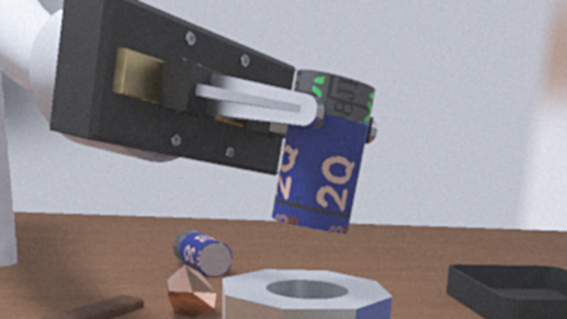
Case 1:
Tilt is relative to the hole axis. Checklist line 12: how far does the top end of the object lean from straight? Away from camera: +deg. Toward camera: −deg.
4°
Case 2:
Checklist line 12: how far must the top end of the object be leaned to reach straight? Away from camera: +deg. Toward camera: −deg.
-4°
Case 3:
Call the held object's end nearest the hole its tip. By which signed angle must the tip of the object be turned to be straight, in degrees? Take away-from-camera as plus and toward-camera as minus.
+4°
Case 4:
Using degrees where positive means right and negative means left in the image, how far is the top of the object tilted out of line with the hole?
8°
